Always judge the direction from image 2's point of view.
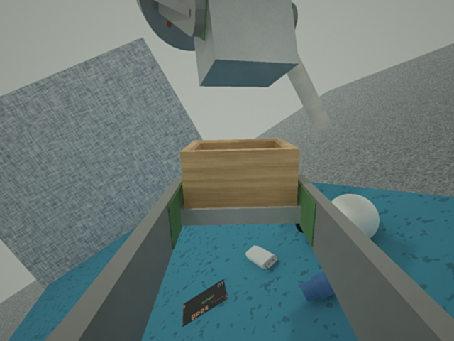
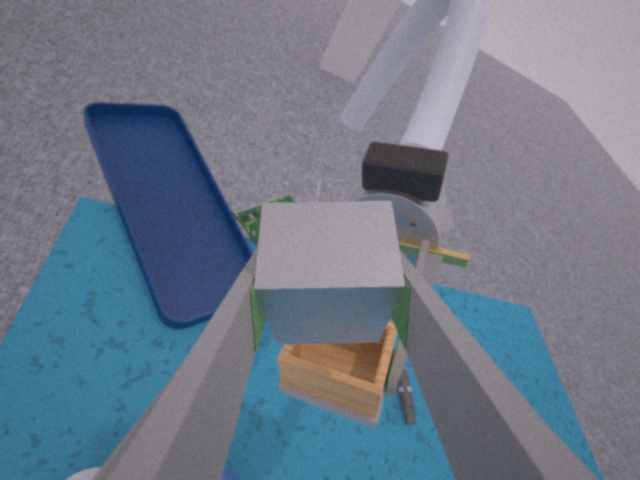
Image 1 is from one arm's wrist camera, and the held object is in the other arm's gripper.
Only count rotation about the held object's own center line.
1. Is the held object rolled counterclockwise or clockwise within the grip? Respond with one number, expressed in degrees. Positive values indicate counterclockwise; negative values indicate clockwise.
0
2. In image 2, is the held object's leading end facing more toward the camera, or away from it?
Away
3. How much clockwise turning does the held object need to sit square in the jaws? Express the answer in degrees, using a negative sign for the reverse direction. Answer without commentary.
0
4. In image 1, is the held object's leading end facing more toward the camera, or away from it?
Toward
